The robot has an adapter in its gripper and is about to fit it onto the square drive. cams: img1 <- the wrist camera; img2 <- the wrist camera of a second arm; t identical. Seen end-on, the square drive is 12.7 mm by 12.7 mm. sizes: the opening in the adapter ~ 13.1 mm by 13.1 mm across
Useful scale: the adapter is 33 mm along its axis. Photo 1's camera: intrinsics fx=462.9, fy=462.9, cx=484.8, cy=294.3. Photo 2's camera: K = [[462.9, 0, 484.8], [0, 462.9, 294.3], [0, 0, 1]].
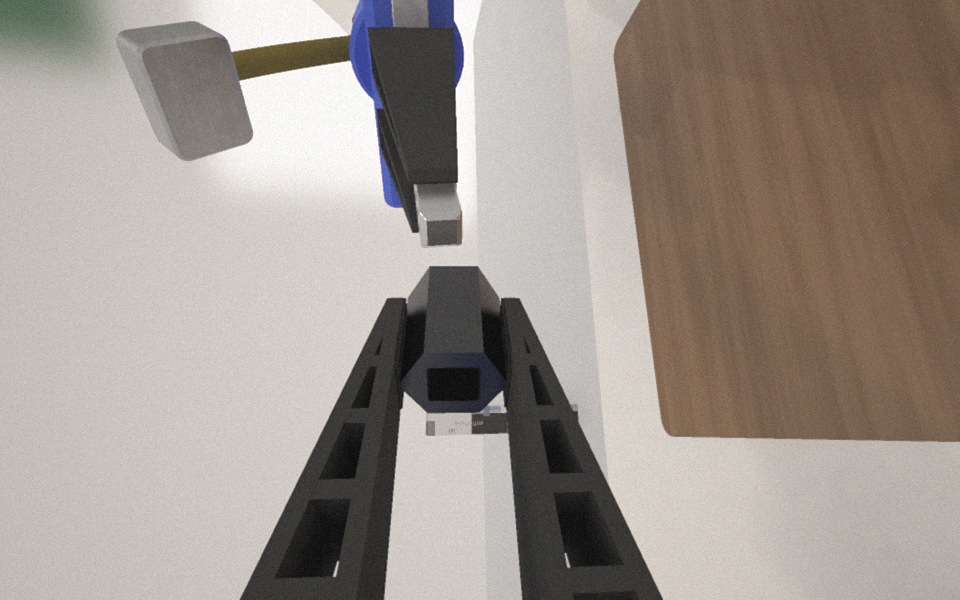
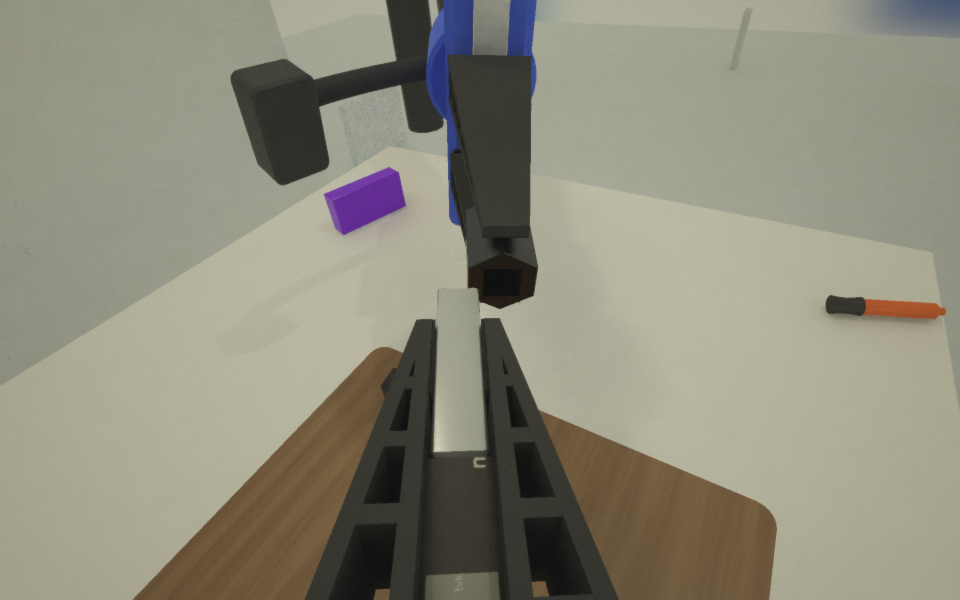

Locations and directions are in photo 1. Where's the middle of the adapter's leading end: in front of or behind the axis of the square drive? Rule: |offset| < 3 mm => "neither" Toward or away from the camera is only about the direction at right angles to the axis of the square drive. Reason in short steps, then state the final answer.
Photo 1: leading end at (453, 296), square drive at (442, 233)
Photo 2: leading end at (502, 283), square drive at (458, 300)
Let g be the gap along the axis, d the offset away from photo 1's camera, and s the offset to the right in photo 1
s ≈ 0.0 mm
In photo 1 it looks 19.3 mm out along the axis: 0.56 g + 0.83 d = 19.3
In photo 2 it looks 5.8 mm out along the axis: 0.63 g - 0.11 d - 0.77 s = 5.8
Solving: g = 11.9 mm, d = 15.2 mm
Answer: Behind
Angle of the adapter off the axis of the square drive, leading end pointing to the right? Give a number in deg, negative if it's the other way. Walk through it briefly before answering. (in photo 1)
Leading end at (453, 296)
30 mm back along its center line: (453, 375)
If it were straight, that would be at (468, 374)
The difference has a component of 14.5 px to the left
At about 3.98 px/mm, that's 14.5 / 3.98 = 3.6 mm
Its tail end leans asin(3.6 / 30) = 7° that way, so its leading end points to the right
Answer: 7
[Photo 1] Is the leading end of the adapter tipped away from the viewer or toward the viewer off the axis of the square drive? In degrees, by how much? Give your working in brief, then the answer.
Leading end at (453, 296)
30 mm back along its center line: (453, 375)
If it were straight, that would be at (468, 374)
The difference has a component of 1.4 px toward the viewer
At about 2.5 px/mm, that's 1.4 / 2.5 = 0.6 mm
Its tail end leans asin(0.6 / 30) = 1° that way, so its leading end points away from the viewer
Answer: 1° away
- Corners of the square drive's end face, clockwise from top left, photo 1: (423, 218), (459, 216), (459, 246), (425, 248)
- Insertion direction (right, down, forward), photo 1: [-0.17, -0.65, 0.74]
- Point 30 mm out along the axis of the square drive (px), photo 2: (457, 249)
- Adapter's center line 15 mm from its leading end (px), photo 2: (498, 254)
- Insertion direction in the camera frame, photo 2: [0.05, 0.62, -0.78]
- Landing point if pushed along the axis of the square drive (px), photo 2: (505, 304)
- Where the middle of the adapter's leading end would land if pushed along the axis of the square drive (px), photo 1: (449, 272)
